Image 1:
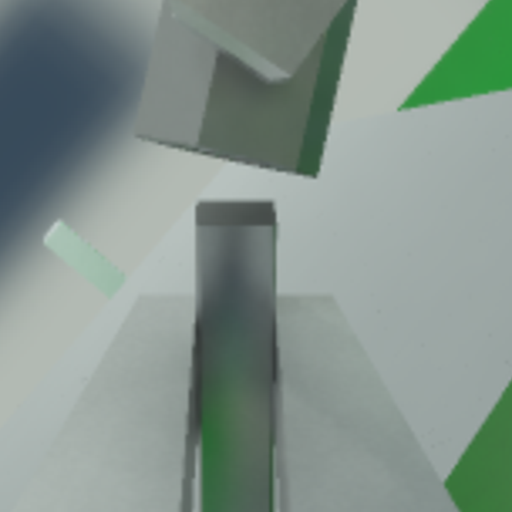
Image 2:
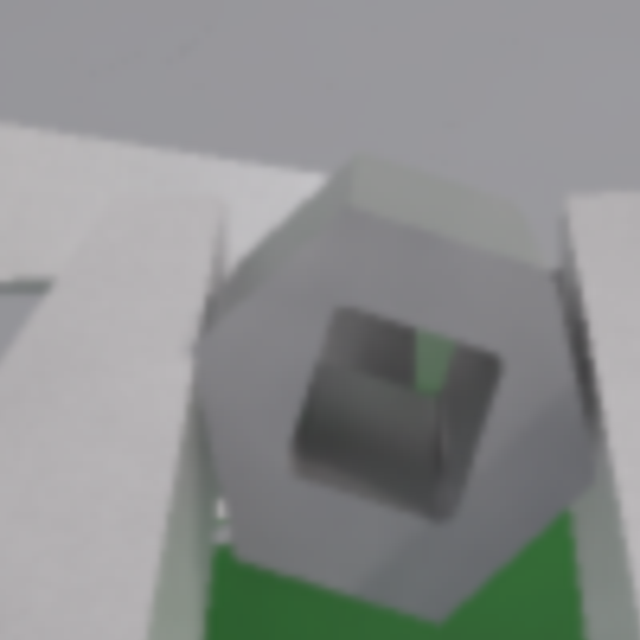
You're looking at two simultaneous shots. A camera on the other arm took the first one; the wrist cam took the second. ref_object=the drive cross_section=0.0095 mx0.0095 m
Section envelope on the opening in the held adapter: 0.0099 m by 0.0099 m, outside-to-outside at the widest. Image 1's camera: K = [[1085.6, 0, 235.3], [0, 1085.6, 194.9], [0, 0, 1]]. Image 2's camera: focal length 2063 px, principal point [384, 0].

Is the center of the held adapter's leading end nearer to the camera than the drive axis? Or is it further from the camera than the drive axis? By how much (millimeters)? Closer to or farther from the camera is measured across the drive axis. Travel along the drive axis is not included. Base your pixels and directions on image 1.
5 mm further

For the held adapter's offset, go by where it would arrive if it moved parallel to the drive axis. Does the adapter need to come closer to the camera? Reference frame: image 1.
Yes.

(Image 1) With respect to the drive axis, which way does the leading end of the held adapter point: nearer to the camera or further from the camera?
nearer

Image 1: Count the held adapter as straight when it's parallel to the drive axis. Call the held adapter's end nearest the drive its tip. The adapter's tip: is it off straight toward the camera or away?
Toward, by 17°.

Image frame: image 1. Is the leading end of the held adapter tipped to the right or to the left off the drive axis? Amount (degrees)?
13° left

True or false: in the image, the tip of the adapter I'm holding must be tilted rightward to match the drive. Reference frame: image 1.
True

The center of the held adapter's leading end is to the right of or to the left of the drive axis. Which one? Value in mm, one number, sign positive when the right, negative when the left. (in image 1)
-1

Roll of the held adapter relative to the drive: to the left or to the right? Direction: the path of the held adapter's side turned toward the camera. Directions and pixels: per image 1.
left

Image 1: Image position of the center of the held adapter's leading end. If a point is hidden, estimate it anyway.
[227, 158]

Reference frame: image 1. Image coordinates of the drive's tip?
[235, 212]

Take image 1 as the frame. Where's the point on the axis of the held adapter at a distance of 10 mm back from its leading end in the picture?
[244, 77]

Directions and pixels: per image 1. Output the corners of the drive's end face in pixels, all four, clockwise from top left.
[196, 200], [273, 199], [277, 224], [194, 225]

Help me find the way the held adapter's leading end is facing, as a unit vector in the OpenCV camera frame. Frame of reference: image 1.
[-0.22, 0.98, 0.00]

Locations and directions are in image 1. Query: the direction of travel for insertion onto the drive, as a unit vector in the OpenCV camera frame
[0.00, 0.95, 0.30]

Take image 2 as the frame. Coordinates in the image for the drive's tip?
[354, 329]

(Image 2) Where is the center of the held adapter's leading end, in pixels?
[393, 311]

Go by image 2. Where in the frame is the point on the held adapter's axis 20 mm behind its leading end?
[393, 363]

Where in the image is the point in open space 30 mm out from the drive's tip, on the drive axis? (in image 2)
[202, 303]

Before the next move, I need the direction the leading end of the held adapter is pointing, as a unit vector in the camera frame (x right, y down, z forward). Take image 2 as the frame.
[0.00, -0.01, 1.00]

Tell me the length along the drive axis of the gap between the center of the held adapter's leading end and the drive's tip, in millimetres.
5

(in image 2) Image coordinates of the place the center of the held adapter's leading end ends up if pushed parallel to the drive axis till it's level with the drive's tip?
[414, 315]

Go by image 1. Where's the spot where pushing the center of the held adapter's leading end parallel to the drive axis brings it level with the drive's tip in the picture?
[227, 200]

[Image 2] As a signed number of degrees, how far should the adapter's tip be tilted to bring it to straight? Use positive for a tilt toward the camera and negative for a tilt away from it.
+19°
